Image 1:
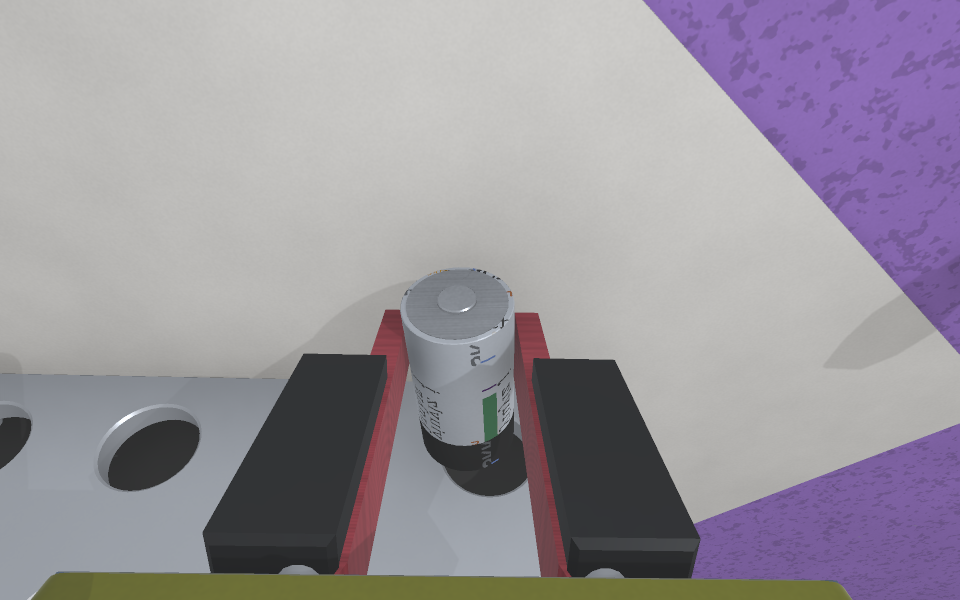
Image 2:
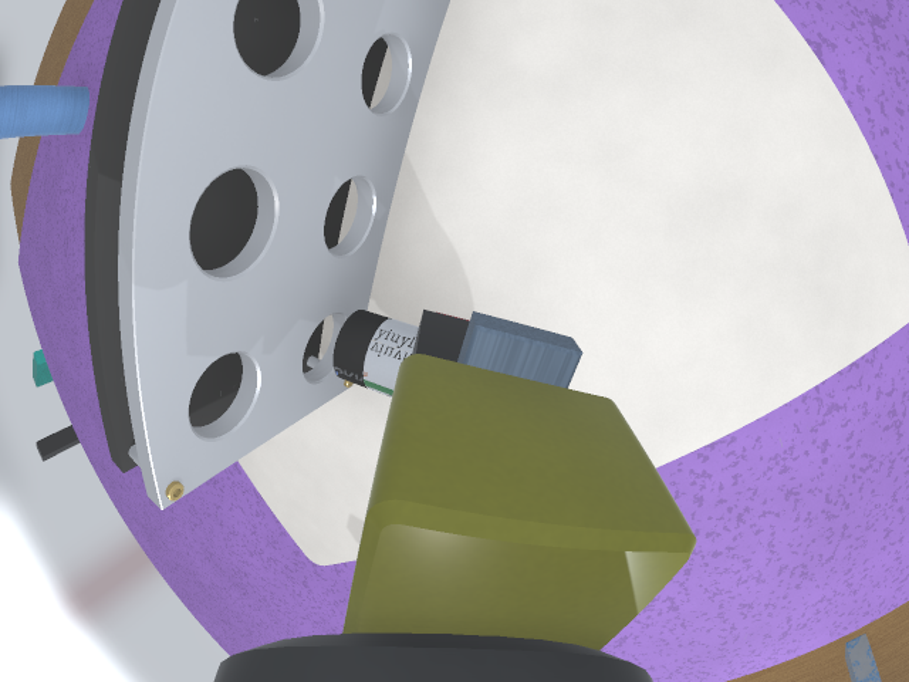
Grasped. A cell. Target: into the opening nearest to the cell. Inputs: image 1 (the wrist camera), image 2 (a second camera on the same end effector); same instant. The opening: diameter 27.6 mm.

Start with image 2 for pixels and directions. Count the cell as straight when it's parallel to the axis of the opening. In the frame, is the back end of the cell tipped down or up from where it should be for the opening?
up

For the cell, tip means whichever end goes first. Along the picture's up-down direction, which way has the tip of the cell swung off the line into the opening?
Downward

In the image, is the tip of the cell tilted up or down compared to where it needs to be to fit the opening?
down

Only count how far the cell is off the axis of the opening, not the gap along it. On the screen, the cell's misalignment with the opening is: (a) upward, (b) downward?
(a) upward

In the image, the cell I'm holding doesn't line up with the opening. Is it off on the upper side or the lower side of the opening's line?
upper

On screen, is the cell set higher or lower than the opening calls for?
higher

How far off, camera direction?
2.9 mm too close to the camera.
